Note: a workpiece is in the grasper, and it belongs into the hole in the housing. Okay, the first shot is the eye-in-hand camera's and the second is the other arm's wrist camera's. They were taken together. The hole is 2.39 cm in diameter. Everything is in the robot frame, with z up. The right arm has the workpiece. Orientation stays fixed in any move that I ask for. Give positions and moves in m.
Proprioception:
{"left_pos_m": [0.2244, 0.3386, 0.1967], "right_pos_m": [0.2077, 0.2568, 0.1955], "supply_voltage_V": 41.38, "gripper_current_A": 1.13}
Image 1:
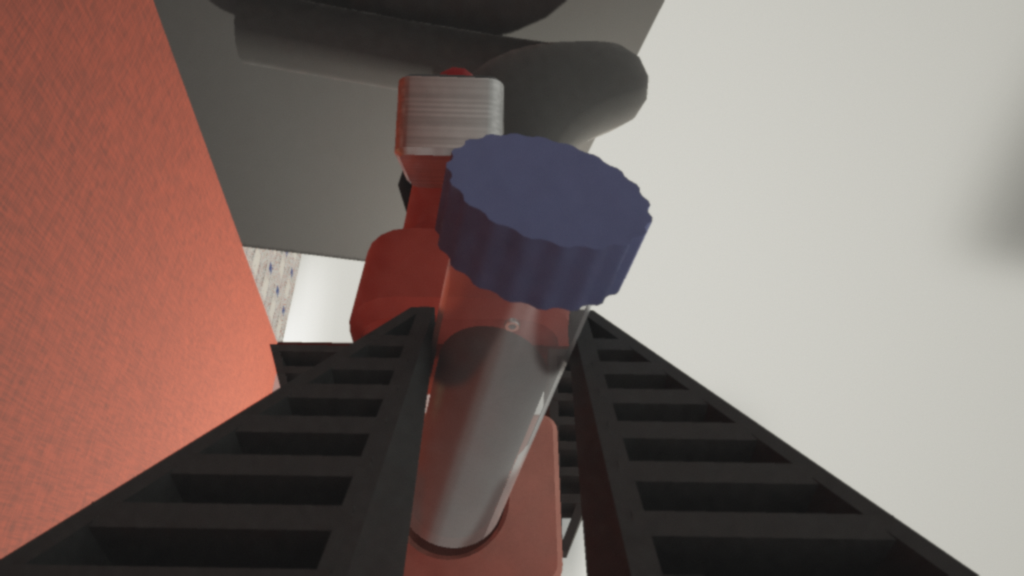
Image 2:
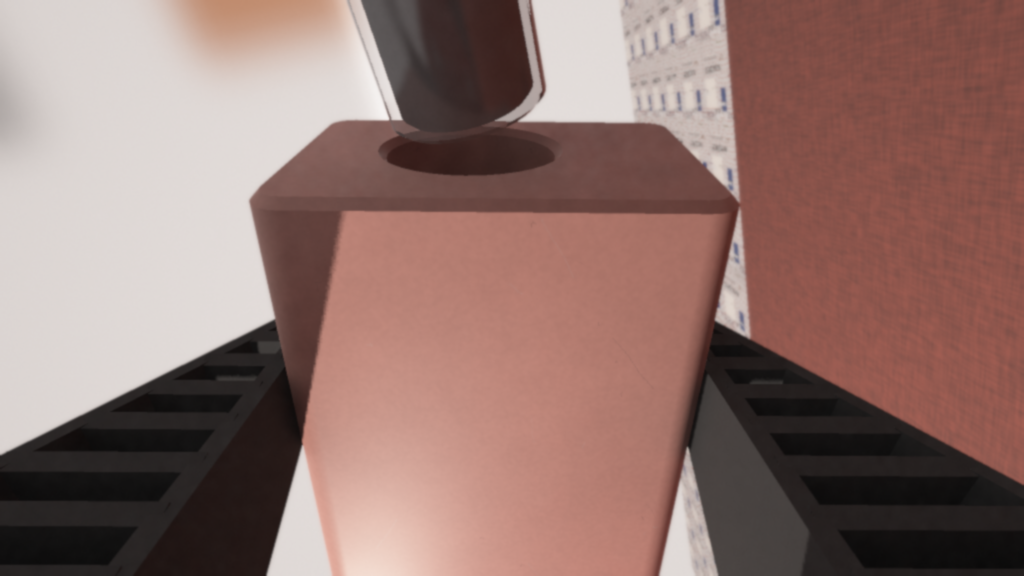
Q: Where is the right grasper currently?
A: [0.2077, 0.2568, 0.1955]
